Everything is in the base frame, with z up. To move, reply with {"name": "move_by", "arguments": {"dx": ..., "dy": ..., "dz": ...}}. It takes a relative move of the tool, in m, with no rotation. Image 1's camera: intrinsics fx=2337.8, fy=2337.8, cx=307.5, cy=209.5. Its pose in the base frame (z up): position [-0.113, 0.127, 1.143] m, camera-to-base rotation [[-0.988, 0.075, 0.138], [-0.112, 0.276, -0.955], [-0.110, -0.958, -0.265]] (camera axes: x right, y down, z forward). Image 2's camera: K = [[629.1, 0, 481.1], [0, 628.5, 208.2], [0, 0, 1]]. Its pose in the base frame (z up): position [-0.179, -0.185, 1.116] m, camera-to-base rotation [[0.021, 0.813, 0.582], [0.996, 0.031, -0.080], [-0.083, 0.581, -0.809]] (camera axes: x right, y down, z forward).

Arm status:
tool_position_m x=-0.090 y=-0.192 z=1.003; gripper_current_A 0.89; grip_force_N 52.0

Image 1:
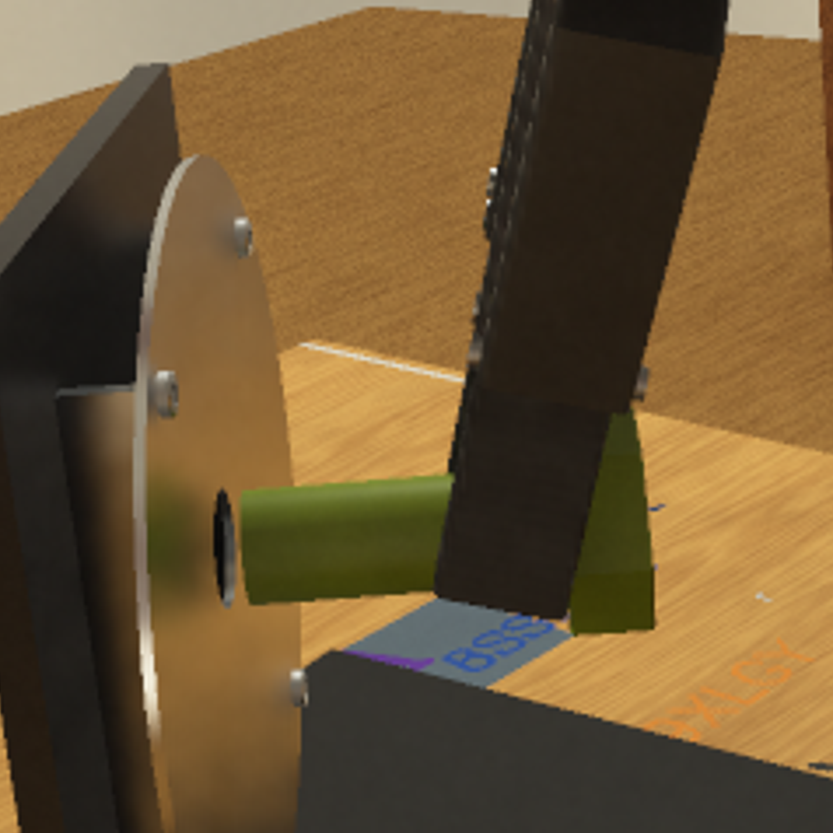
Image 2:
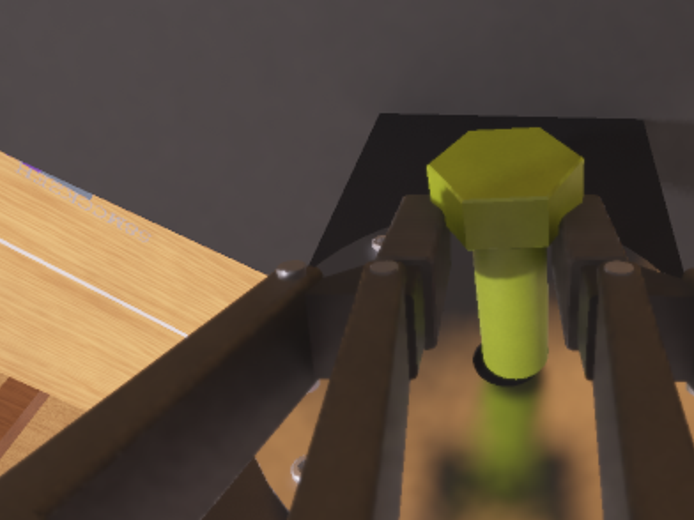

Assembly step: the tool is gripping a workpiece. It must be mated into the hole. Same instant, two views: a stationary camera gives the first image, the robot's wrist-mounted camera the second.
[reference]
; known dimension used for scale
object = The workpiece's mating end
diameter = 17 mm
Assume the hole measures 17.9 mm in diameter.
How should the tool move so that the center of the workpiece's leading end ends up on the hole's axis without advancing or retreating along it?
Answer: {"name": "move_by", "arguments": {"dx": 0.000, "dy": -0.002, "dz": -0.001}}
